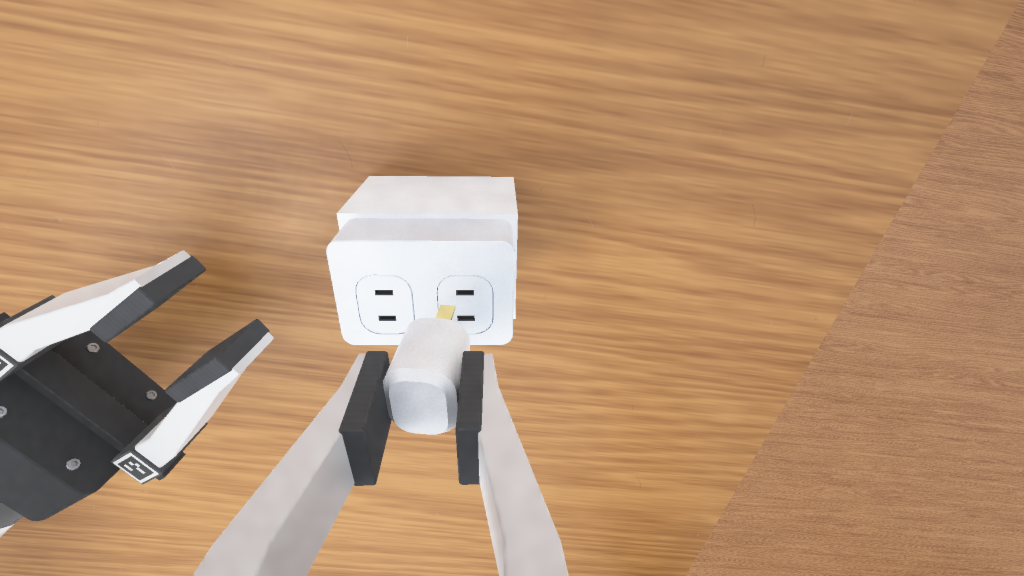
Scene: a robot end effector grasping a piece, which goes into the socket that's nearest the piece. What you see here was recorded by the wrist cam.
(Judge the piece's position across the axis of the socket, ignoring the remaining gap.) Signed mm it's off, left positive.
6 mm
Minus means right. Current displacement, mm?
6 mm
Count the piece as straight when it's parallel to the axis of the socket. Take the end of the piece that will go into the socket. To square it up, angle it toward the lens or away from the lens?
Away from the lens
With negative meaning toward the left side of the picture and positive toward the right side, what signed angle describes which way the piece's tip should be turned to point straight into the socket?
-5.8°
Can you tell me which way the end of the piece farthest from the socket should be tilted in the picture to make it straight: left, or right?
Right
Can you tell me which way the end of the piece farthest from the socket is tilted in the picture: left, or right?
Left
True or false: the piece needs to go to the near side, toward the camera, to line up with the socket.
True
